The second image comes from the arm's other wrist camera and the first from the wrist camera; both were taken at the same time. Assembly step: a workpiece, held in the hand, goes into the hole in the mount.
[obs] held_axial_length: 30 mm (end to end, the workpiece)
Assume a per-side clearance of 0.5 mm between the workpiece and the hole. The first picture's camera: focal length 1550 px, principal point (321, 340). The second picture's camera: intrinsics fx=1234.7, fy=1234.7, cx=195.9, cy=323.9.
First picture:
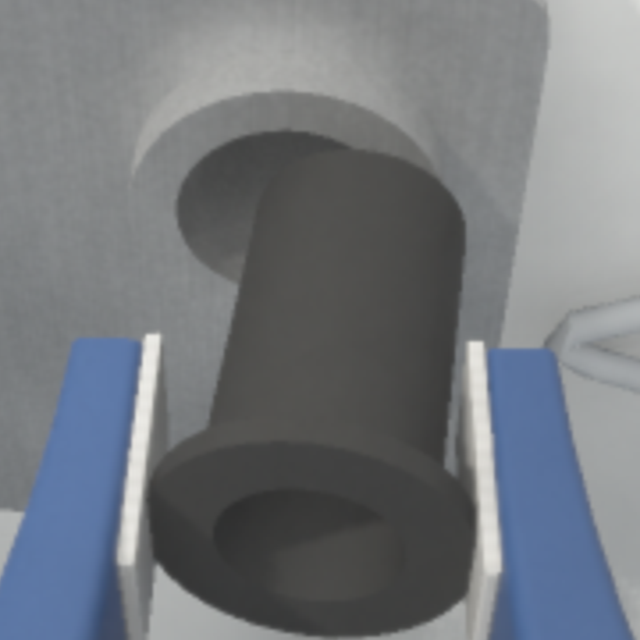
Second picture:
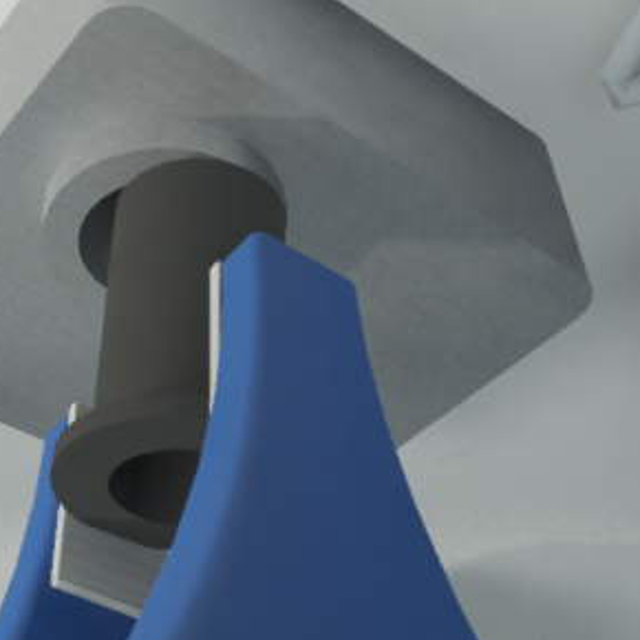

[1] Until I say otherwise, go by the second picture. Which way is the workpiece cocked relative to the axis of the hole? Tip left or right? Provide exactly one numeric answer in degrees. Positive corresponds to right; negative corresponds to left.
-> 3

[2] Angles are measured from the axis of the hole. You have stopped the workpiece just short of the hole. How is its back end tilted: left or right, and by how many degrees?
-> Left, 3°

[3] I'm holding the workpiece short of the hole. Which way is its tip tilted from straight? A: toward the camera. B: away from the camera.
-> A

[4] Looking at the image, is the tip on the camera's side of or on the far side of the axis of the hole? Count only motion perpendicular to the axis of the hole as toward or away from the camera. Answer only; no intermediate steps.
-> Camera's side

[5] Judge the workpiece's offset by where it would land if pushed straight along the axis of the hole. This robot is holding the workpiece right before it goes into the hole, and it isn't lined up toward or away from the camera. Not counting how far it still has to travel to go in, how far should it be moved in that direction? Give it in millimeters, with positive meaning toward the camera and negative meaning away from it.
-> -5 mm
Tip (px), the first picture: (360, 229)
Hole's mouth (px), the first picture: (287, 216)
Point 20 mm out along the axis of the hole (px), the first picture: (278, 412)
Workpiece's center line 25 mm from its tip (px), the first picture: (318, 487)
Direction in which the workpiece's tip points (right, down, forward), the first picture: [0.13, -0.74, 0.66]
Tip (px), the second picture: (200, 218)
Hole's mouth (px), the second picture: (165, 245)
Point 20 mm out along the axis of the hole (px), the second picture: (163, 400)
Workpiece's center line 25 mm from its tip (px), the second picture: (188, 439)
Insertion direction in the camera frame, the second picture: [-0.01, -0.73, 0.68]
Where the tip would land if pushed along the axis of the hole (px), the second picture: (200, 211)
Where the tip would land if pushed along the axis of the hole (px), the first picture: (360, 219)

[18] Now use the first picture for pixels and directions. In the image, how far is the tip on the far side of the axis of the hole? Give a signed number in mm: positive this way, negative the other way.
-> 0
